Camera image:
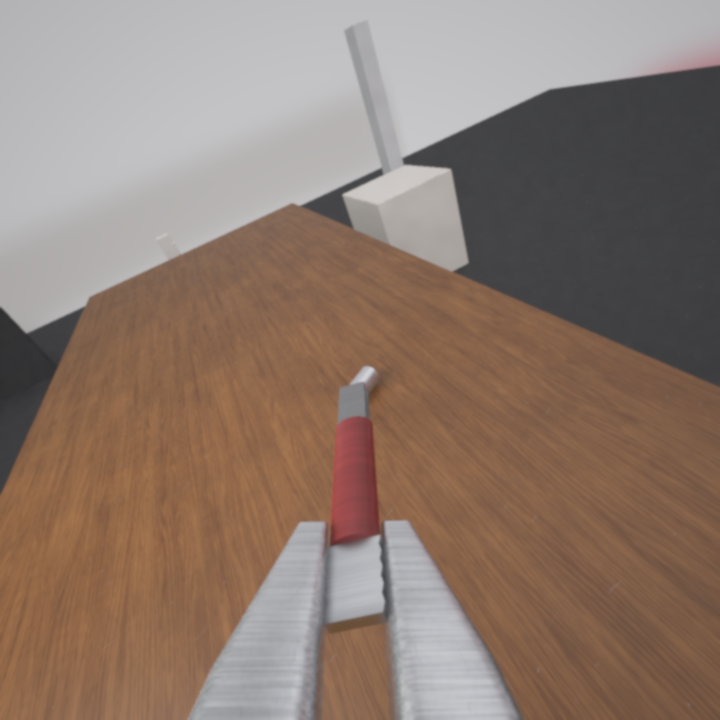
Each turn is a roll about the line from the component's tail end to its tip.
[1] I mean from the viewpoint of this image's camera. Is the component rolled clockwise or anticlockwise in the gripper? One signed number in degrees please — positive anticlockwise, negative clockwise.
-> 18.7
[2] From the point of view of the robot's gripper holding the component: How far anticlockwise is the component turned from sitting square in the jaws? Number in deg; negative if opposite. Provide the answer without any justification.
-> 18.7
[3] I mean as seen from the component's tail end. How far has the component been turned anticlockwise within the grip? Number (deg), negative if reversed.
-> 18.7
